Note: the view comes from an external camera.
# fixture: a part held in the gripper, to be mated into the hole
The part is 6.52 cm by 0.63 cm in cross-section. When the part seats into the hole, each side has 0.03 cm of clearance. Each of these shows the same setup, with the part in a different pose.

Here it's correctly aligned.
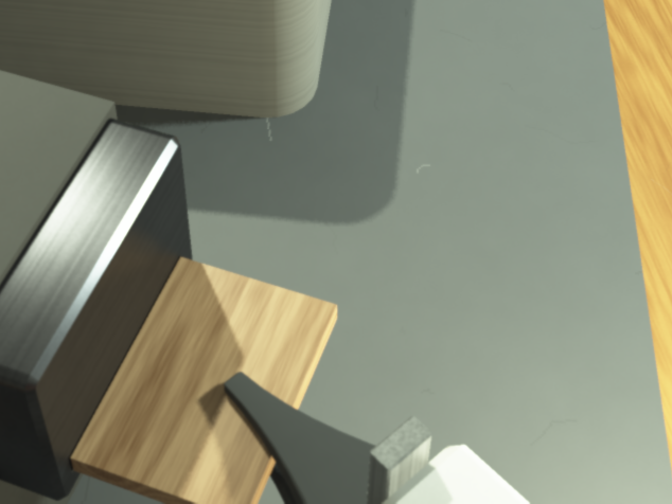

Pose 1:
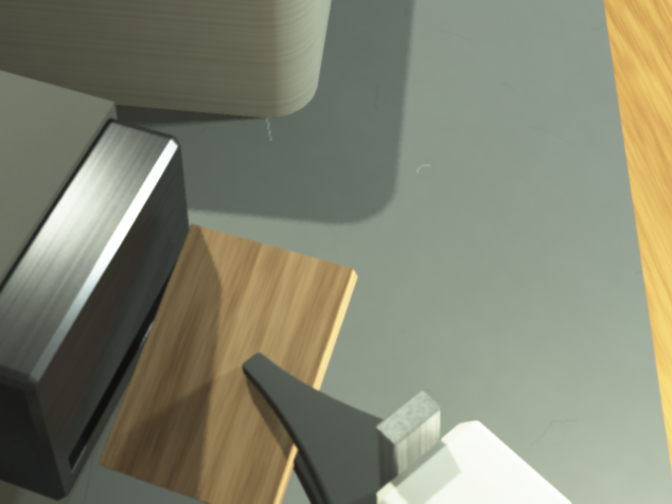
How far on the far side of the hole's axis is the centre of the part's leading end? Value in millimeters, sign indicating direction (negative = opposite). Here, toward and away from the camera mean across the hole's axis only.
-3
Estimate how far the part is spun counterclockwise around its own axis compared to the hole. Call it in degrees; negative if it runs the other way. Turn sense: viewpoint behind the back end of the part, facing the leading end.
21
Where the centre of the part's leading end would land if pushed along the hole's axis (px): (131, 336)
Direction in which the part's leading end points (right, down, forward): [-0.92, -0.22, 0.32]

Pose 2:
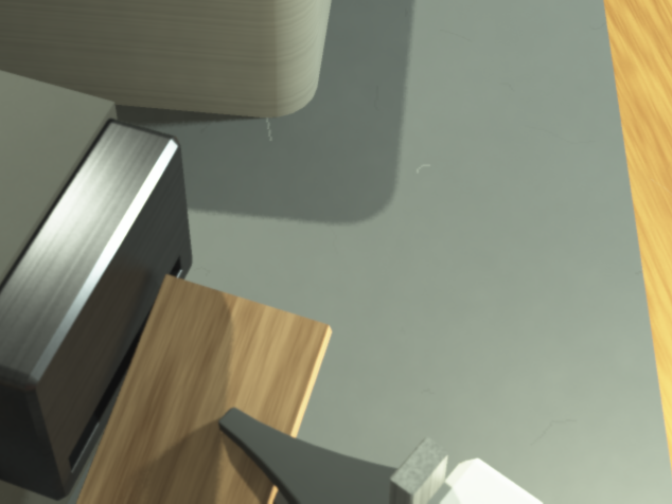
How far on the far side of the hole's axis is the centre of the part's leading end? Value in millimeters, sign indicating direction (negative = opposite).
-2
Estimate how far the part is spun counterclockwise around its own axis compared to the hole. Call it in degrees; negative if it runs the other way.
21
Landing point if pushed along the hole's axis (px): (114, 391)
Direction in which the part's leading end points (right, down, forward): [-0.93, -0.25, 0.26]

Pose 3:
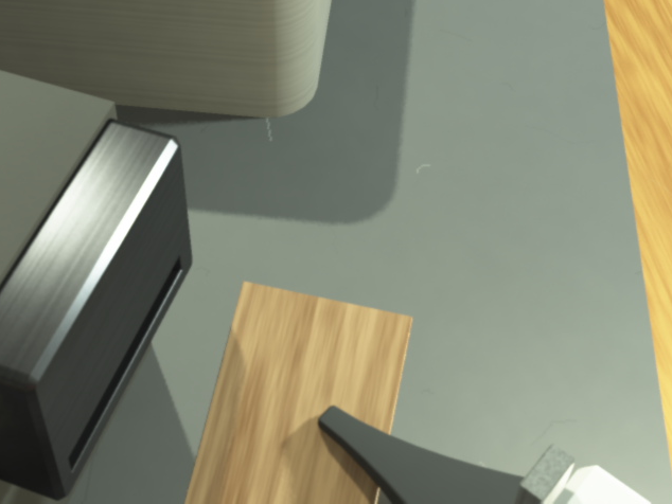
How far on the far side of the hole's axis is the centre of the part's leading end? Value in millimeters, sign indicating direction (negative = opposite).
2
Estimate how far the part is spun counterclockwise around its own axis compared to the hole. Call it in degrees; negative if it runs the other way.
14
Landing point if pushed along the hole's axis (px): (125, 372)
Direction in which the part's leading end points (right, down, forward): [-0.97, -0.19, 0.13]

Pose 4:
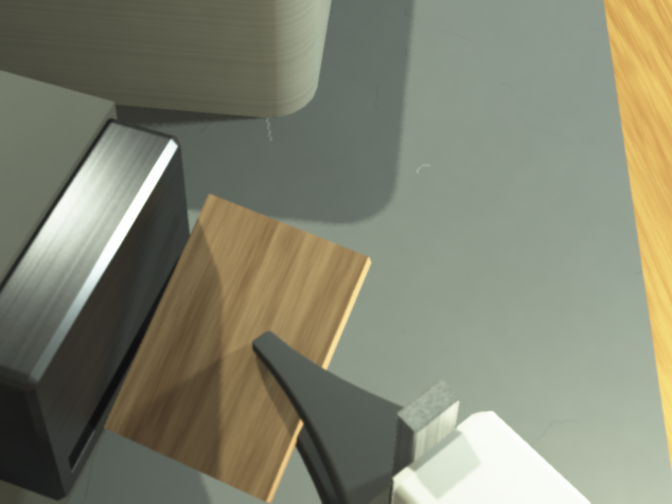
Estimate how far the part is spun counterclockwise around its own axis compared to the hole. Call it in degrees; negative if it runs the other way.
26
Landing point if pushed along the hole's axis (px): (143, 304)
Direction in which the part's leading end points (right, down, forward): [-0.90, -0.34, 0.26]

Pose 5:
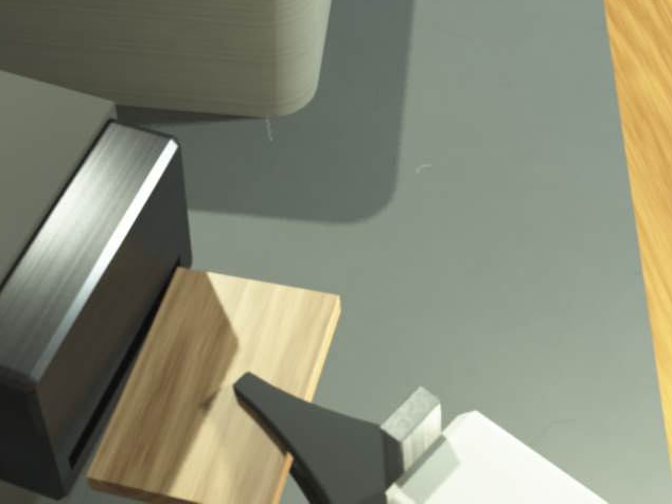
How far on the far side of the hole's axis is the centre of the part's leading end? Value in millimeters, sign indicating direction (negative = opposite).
-2
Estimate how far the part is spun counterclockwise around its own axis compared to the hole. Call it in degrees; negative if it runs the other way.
0
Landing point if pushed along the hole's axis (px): (123, 367)
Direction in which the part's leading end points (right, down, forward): [-0.95, -0.13, 0.27]
